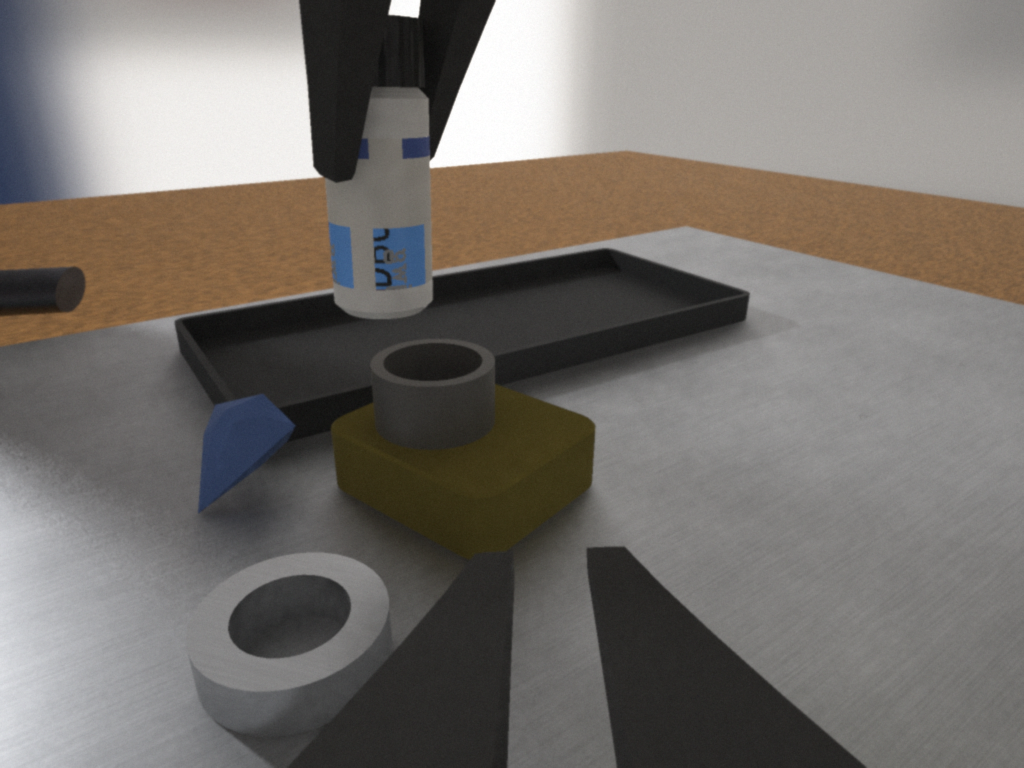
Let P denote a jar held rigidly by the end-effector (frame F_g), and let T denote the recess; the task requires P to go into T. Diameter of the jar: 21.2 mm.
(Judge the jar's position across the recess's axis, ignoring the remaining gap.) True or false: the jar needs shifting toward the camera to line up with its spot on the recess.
False
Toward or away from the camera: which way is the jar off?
Toward the camera
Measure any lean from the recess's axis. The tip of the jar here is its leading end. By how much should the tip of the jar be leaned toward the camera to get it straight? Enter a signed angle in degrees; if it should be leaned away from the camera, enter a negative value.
-2°
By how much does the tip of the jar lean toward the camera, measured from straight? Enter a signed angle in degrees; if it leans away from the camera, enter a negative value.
2°
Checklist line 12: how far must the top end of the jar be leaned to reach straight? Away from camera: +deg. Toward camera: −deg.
-2°
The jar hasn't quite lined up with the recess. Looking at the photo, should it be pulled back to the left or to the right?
It should be pulled back to the right.
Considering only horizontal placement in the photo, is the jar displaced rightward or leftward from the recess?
It's displaced leftward.
